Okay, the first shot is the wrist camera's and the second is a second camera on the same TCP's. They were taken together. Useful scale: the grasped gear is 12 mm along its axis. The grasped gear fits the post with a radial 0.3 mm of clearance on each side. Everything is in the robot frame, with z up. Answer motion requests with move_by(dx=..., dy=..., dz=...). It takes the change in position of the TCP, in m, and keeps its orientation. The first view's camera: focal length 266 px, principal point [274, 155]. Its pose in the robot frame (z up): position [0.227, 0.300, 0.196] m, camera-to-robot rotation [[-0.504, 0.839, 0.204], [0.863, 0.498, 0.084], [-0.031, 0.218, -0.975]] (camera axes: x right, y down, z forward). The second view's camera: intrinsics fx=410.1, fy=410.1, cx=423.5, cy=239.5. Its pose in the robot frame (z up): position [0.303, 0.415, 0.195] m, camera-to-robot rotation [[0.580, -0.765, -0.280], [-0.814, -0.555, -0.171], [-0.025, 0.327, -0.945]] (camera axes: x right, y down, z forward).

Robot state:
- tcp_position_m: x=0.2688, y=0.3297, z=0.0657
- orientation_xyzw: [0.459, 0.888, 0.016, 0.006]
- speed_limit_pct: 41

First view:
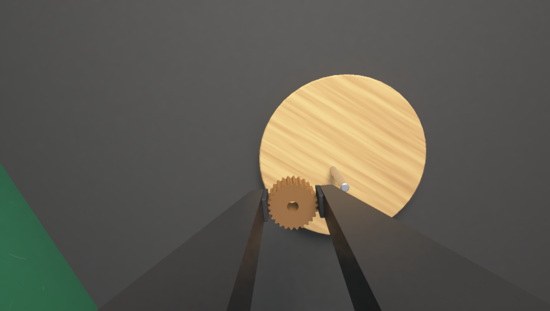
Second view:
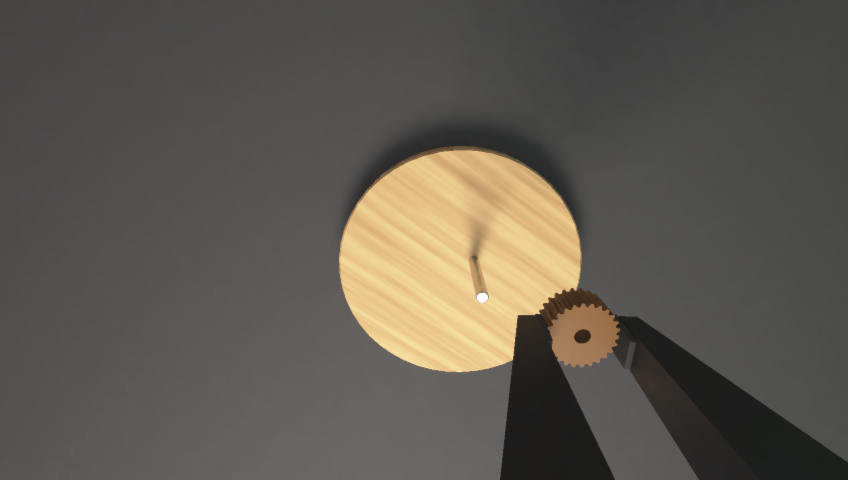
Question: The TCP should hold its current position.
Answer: move_by(dx=0.0000, dy=0.0000, dz=0.0000)

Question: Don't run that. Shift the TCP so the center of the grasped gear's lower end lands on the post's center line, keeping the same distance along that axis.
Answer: move_by(dx=-0.0166, dy=0.0259, dz=0.0000)

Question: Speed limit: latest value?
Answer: 41%
